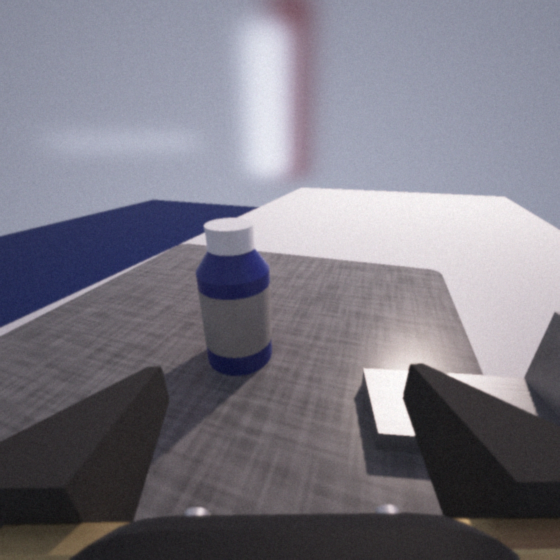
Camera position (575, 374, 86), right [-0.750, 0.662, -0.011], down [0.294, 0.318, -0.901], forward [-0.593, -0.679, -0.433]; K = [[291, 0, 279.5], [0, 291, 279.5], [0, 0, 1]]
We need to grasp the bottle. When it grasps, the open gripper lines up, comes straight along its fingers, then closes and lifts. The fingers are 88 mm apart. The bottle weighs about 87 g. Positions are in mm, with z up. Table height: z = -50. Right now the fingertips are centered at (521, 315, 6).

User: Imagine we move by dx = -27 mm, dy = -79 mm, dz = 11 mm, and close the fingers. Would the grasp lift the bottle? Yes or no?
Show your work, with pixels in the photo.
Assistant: Open fingertips: (154, 271) and (303, 269)
Their height above the table: 67 mm
Way in: clear.
The fingers overlap it by 16 mm from their tips.
Width at the pads: 41 mm
Once gripped, the pads press on it about 15° from head-on.
Weight: about 87 g
Center of mass: (236, 303)
The pads can hold that.
Answer: Yes

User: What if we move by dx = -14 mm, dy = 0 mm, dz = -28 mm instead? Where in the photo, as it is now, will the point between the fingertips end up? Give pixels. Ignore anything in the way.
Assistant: (309, 414)

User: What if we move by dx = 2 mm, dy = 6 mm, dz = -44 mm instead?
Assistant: (291, 473)
